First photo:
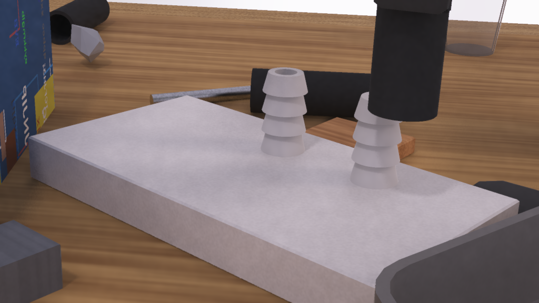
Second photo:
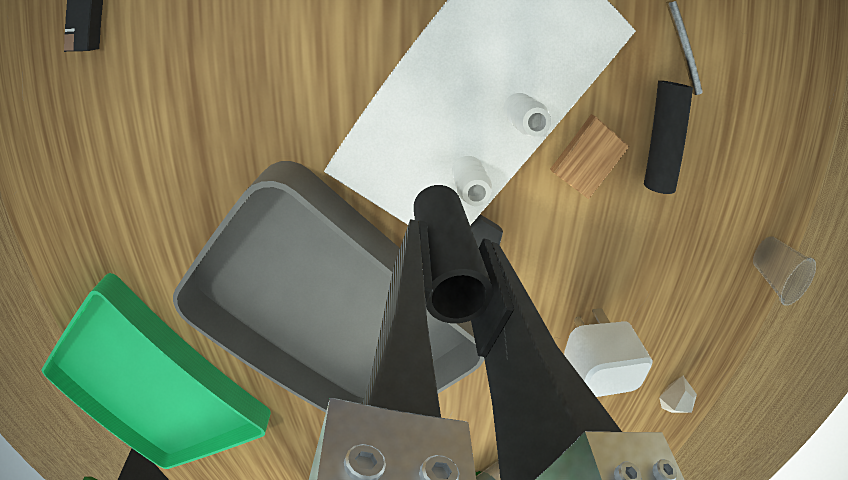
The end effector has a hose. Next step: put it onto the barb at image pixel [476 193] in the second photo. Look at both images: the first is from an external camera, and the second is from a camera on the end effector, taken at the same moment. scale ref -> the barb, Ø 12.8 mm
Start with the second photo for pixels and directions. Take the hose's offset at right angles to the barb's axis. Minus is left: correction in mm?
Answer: 14 mm
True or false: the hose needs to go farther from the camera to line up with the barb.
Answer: False
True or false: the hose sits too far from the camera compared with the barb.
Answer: True
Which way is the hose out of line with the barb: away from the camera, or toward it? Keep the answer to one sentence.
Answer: It is out of line away from the camera.
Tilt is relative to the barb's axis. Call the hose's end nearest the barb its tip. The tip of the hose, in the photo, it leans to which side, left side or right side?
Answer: left
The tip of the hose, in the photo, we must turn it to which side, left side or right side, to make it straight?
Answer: right
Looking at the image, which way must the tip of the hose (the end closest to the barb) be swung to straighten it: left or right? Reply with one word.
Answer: right
